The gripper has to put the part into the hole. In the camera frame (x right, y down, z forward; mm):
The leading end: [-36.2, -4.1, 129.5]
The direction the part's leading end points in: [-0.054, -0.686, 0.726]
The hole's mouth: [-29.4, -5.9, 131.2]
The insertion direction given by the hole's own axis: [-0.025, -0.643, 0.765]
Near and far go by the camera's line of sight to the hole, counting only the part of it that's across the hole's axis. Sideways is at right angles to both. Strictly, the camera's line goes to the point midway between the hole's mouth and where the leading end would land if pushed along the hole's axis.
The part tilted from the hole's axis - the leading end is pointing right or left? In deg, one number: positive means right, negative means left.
-2.7
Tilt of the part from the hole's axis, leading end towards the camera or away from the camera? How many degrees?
2.5 degrees towards
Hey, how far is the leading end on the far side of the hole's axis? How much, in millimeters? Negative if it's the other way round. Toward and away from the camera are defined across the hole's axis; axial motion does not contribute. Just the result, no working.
3
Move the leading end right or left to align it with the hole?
right
